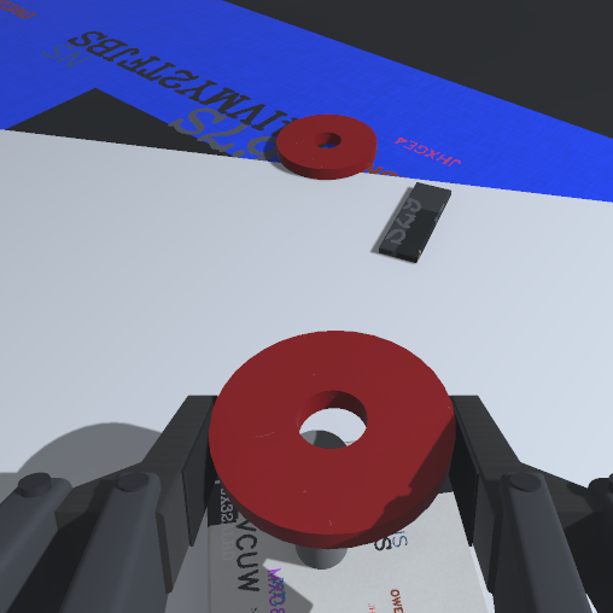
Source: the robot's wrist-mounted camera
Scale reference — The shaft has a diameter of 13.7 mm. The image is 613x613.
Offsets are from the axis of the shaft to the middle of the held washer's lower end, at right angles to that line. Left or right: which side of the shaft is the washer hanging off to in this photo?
right
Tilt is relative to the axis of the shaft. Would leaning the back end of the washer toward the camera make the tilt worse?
No
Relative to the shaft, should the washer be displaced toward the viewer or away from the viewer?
Toward the viewer
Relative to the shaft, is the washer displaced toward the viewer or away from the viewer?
Away from the viewer
